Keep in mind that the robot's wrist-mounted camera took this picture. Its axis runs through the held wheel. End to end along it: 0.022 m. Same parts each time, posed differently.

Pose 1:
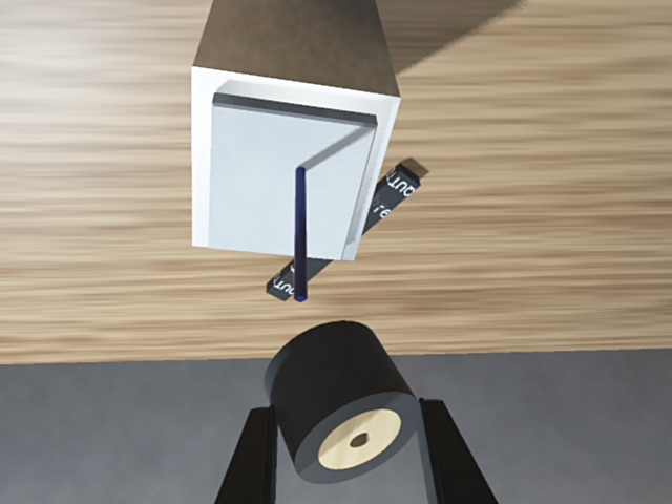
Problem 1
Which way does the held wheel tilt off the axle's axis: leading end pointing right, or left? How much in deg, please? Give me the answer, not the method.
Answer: Left, 20°

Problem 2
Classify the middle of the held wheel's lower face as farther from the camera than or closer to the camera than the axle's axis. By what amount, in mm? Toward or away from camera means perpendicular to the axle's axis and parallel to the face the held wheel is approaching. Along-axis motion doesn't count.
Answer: Farther, 4.5 mm
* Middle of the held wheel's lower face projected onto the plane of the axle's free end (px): (320, 310)

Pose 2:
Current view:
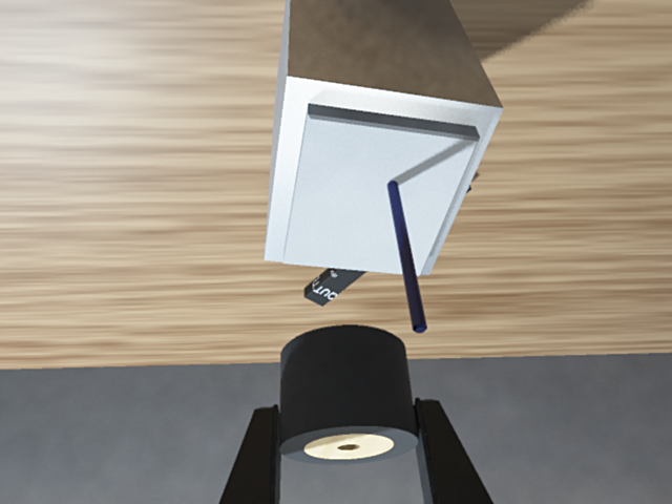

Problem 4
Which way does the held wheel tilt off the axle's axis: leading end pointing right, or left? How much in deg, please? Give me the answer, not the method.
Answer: Right, 1°

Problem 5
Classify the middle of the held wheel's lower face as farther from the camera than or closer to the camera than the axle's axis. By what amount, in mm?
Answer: 0.0 mm
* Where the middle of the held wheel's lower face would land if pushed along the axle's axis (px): (342, 339)

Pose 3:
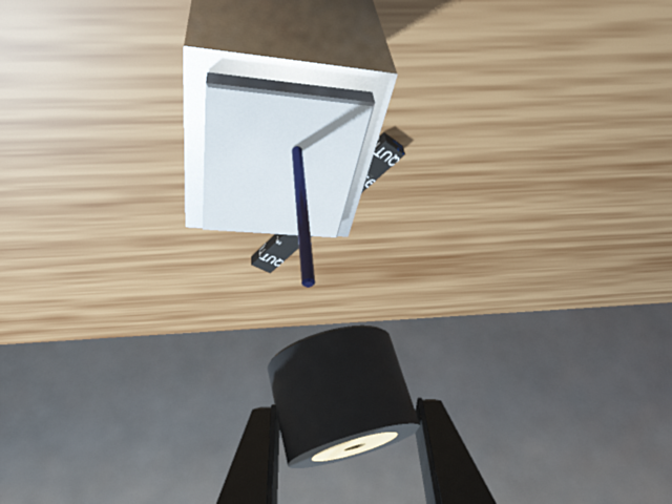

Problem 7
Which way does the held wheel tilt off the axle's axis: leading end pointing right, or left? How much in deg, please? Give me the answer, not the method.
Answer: Left, 9°

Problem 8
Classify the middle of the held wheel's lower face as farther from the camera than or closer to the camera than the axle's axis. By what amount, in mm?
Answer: Farther, 0.3 mm
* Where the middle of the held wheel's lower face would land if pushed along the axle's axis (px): (321, 284)

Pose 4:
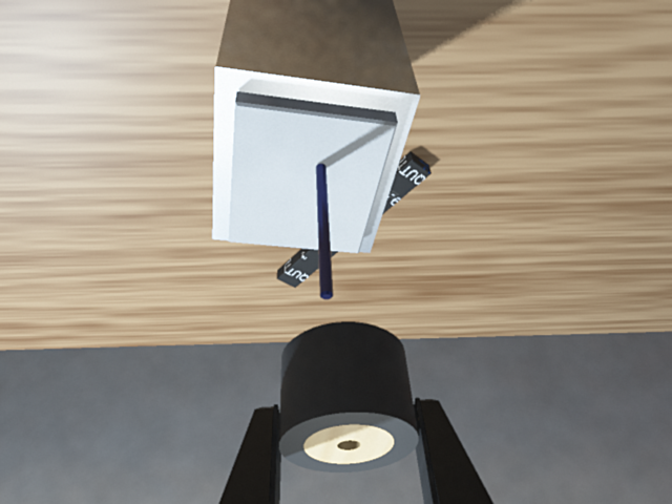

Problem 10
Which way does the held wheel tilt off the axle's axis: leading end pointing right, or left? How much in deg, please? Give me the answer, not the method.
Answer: 0°

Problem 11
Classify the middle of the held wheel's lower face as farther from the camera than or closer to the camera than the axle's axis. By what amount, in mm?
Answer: Closer, 1.0 mm
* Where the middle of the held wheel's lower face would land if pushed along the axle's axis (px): (339, 294)

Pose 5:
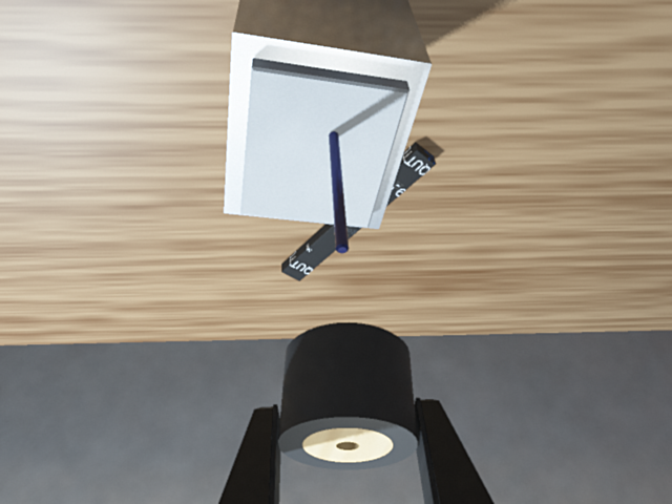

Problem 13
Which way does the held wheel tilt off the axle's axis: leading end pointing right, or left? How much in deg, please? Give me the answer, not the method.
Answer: Right, 4°

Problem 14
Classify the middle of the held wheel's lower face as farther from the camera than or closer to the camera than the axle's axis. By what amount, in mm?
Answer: Farther, 5.8 mm
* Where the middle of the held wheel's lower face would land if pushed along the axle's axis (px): (341, 265)

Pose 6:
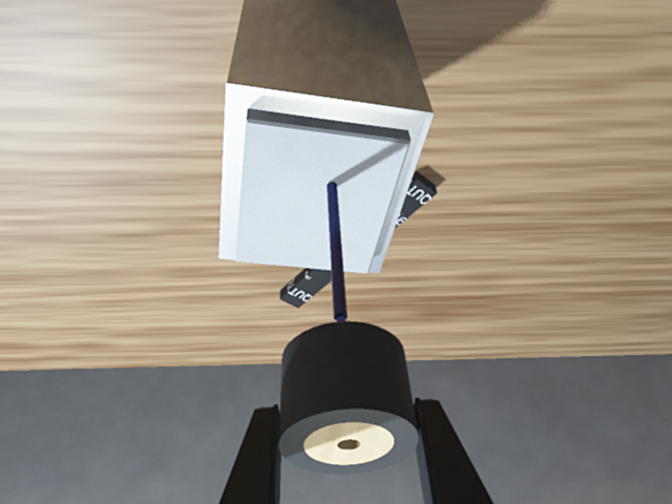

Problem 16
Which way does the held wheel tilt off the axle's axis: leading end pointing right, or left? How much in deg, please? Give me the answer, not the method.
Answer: 0°

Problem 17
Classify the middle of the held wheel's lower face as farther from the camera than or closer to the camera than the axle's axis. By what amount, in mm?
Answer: 0.0 mm
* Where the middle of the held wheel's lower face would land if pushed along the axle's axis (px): (340, 319)

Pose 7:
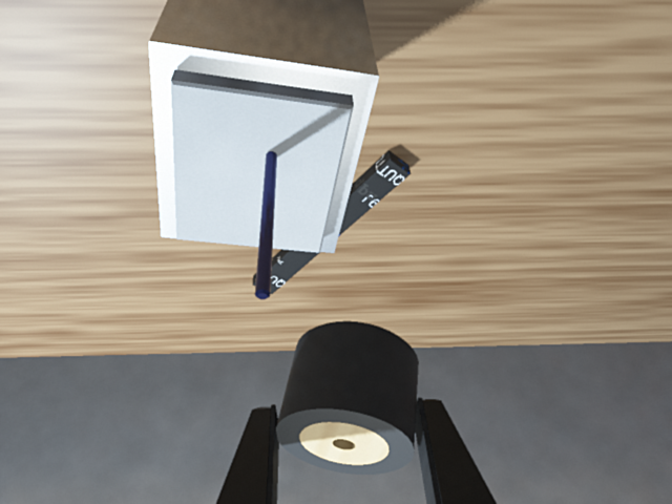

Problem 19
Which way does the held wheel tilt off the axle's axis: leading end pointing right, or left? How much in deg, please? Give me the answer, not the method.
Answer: Right, 11°

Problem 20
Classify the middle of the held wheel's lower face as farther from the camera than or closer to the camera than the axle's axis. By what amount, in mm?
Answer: Farther, 12.4 mm
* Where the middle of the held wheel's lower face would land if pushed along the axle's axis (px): (354, 326)
